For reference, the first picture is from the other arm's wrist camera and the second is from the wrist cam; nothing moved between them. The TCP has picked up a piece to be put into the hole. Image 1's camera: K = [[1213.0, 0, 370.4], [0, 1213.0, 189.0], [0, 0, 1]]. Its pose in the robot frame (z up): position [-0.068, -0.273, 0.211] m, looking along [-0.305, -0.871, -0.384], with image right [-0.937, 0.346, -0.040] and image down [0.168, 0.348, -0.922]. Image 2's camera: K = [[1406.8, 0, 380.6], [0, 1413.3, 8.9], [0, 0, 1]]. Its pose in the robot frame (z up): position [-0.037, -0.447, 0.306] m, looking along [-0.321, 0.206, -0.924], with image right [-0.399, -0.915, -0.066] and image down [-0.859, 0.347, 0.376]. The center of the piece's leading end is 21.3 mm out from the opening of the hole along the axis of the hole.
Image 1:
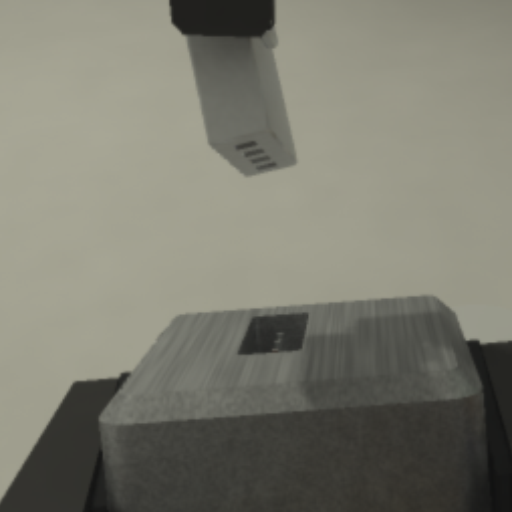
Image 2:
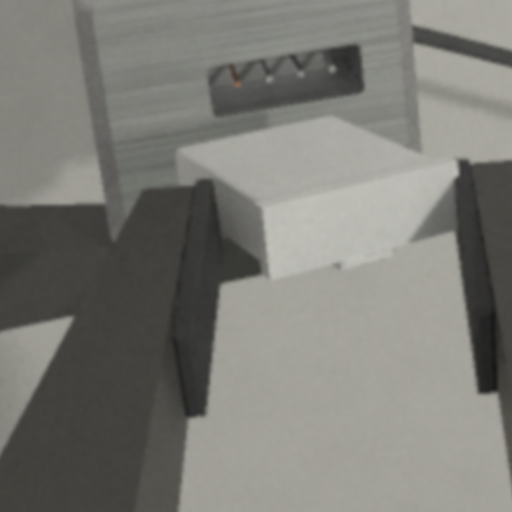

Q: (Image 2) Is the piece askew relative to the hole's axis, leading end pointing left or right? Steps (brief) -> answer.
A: Leading end at (259, 159)
20 mm back along its center line: (333, 200)
If it were straight, that would be at (286, 240)
The difference has a component of 58.6 px right
At about 9.84 px/mm, that's 58.6 / 9.84 = 6.0 mm
Its back end leans asin(6.0 / 20) = 17° that way, so its leading end points left
Final answer: Left
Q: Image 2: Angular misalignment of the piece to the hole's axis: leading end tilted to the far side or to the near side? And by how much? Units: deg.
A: Far side, 5 degrees
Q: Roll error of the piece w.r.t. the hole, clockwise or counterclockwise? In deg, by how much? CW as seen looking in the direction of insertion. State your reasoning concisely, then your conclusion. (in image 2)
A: Across its leading end, its midline runs from (256, 130) to (262, 187)
Matched to the hole, that would run from (254, 131) to (263, 186)
So it's rolled about 3° clockwise
Final answer: Clockwise, 3 degrees
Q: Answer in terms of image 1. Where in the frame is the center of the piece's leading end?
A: (256, 156)
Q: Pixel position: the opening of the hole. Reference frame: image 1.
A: (275, 332)
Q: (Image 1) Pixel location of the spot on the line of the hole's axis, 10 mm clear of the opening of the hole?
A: (268, 248)
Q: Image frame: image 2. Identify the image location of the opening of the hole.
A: (286, 80)
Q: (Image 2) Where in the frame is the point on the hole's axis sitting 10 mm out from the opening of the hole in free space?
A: (299, 110)
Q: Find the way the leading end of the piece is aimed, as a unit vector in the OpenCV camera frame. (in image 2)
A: [-0.46, -0.12, 0.88]
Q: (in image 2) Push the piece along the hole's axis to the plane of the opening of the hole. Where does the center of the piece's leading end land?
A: (236, 90)
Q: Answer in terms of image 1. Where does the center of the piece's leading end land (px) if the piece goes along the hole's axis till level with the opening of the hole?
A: (273, 345)
